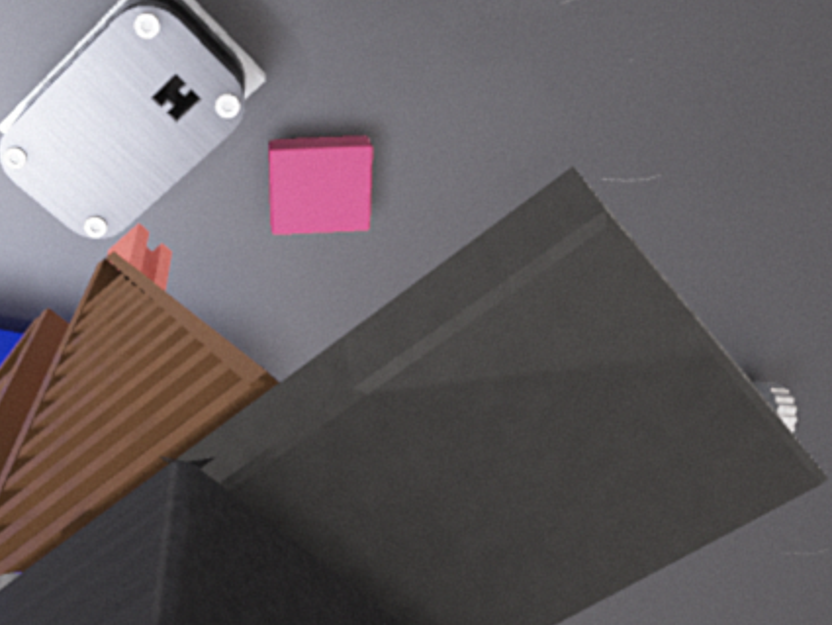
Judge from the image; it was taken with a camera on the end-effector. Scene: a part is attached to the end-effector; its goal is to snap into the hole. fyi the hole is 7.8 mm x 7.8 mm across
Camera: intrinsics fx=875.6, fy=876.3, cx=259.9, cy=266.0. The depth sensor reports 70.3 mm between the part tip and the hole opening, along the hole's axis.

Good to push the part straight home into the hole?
Yes. It's lined up and straight, so slide it straight in.
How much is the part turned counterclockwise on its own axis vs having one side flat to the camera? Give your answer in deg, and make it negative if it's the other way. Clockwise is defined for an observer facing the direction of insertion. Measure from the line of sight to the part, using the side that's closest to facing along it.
-32
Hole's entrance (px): (176, 98)
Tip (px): (140, 250)
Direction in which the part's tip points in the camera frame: [0.00, -0.51, 0.86]
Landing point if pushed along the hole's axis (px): (176, 98)
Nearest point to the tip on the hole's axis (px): (140, 251)
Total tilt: 0 degrees
